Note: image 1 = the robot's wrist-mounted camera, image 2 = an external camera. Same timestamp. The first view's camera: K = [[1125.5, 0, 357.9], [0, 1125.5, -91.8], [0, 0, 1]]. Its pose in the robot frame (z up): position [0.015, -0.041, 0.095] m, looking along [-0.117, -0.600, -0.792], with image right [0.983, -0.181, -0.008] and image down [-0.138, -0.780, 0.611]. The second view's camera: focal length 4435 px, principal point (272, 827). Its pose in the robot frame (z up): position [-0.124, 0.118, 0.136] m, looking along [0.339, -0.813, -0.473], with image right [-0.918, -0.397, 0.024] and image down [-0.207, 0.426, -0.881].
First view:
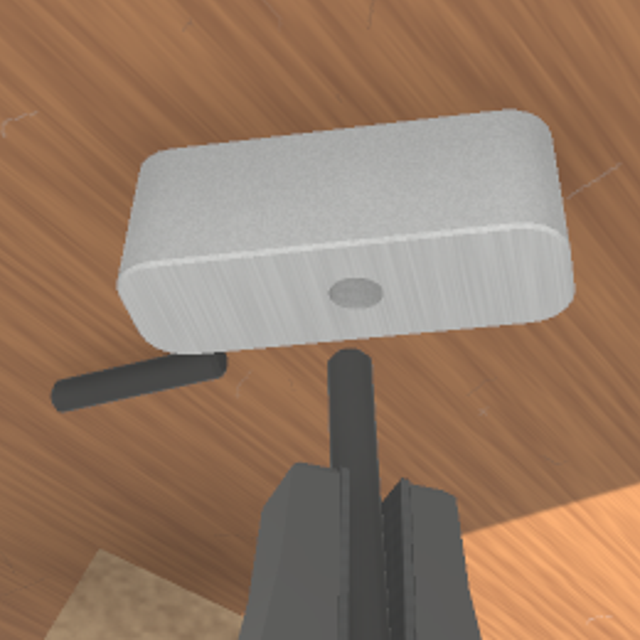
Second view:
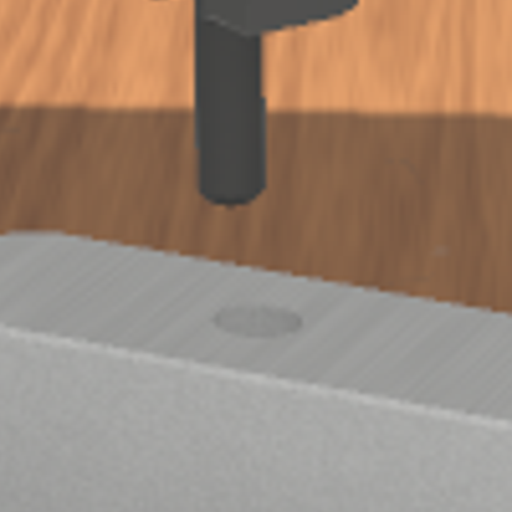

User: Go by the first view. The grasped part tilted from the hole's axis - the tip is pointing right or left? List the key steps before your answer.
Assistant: Tip at (349, 355)
20 mm back along its center line: (359, 555)
If it were straight, that would be at (346, 552)
The difference has a component of 13.0 px right
At about 10.61 px/mm, that's 13.0 / 10.61 = 1.2 mm
Its tail end leans asin(1.2 / 20) = 3° that way, so its tip points left
Final answer: left
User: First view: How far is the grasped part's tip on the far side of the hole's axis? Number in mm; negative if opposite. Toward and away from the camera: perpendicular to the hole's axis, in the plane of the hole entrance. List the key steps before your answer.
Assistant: The first view: tip at (349, 355), hole at (356, 293)
The second view: tip at (231, 199), hole at (257, 320)
Let g be the gap along the axis, d the offset away from the first view's camera, and s the offset to the right in the first view
s ≈ -0.7 mm
In the first view it looks 6.4 mm out along the axis: 0.83 g + 0.55 d = 6.4
In the second view it looks -2.1 mm across the axis (right is positive): 0.56 d - 0.83 s = -2.1
Solving: g = 10.9 mm, d = -4.8 mm
Final answer: -4.8
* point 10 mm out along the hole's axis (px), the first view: (355, 372)
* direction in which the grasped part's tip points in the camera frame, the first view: [-0.05, -0.64, 0.77]
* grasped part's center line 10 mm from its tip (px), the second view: (229, 59)
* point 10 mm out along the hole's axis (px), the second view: (261, 189)
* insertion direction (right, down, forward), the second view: [-0.02, 0.88, 0.47]
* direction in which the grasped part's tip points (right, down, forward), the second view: [0.01, 0.91, 0.42]
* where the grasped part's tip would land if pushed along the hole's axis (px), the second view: (228, 342)
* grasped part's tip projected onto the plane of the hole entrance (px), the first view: (350, 269)
